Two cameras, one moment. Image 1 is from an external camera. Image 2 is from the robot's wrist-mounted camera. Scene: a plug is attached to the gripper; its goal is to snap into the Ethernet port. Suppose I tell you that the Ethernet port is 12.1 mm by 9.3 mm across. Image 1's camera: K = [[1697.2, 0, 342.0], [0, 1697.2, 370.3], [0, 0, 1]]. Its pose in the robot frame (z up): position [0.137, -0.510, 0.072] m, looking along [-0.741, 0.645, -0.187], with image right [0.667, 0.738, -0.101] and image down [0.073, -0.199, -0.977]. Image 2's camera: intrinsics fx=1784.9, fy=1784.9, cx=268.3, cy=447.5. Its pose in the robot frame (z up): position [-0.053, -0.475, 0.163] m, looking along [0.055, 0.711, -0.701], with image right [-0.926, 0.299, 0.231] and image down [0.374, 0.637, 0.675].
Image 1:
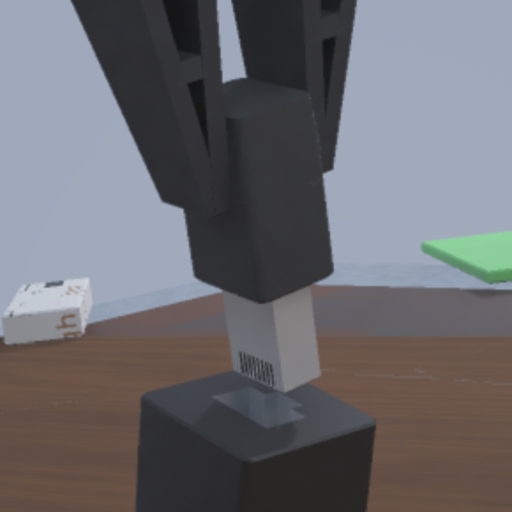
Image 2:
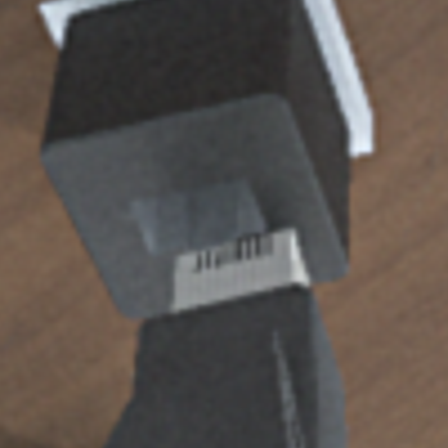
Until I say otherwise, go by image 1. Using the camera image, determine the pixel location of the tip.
(277, 374)

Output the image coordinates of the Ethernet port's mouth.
(258, 407)

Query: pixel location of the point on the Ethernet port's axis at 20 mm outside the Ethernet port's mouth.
(269, 271)

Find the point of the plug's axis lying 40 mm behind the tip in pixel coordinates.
(240, 102)

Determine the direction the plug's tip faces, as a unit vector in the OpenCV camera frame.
[0.10, 0.90, 0.43]

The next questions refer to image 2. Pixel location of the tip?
(243, 269)

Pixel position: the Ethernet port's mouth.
(197, 216)

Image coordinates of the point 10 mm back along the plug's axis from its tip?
(242, 326)

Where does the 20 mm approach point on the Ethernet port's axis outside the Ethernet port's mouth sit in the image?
(183, 365)

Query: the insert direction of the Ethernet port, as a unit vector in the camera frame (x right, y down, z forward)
[0.04, -0.75, 0.66]

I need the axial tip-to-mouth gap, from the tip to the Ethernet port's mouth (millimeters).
2.5 mm

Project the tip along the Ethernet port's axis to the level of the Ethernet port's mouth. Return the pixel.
(244, 252)

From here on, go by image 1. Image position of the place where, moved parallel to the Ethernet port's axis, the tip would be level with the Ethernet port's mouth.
(275, 391)

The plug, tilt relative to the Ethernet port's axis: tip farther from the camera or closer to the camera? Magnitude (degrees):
Farther, 2.5°

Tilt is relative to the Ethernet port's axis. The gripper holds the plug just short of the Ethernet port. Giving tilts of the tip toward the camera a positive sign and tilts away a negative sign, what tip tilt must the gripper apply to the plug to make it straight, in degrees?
+2.5°

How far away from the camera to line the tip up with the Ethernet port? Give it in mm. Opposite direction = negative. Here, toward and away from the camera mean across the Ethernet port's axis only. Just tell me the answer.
-5.9

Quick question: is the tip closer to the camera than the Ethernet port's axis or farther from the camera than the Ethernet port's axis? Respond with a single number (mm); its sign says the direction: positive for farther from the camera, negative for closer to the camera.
5.9

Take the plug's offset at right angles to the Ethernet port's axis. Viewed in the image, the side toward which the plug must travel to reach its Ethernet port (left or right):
Left

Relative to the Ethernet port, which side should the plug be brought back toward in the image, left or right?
Left

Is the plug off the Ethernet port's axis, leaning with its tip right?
Yes

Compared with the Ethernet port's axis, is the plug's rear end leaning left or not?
Yes
